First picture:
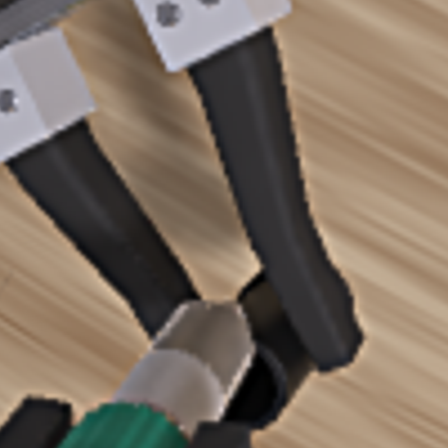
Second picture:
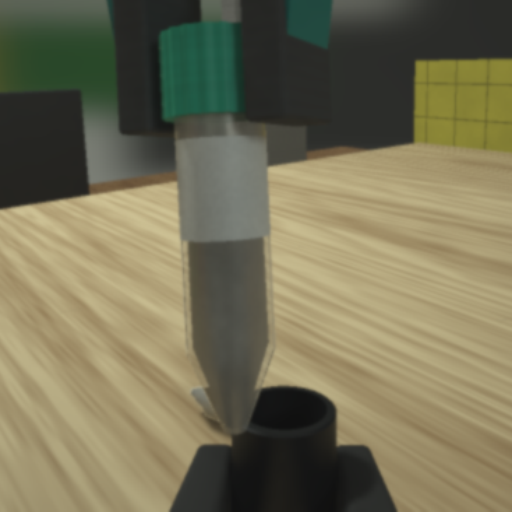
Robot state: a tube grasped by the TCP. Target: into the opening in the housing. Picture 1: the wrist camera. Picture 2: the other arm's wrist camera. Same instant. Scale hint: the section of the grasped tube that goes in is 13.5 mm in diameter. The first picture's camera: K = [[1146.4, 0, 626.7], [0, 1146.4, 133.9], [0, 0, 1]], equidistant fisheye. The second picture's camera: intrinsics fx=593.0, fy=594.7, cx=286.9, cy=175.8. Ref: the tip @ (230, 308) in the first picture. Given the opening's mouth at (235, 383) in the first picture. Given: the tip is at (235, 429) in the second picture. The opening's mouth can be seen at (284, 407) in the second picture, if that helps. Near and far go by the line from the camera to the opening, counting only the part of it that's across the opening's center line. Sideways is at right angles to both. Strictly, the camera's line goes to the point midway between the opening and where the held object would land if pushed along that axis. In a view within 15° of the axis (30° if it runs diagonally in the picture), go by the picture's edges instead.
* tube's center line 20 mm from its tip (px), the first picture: (194, 364)
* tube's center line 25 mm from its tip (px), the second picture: (227, 263)
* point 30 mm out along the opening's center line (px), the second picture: (285, 234)
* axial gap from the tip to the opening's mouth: 2.7 mm
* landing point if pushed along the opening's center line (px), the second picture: (235, 446)
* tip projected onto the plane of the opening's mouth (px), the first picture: (236, 302)

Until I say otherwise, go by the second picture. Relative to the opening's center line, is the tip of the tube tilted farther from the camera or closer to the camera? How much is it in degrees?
5.2° closer

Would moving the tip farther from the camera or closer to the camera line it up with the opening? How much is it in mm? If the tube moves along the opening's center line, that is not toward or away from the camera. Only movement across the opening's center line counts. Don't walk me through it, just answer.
12.1 mm farther

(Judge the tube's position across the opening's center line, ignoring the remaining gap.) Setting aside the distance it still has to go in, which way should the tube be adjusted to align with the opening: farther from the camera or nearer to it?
Farther

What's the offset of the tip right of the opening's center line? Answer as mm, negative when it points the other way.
-7.9

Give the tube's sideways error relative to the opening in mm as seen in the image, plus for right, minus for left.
-7.9 mm

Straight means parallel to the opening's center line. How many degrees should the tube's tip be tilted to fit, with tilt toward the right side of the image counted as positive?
-2.9°

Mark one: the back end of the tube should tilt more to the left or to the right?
right
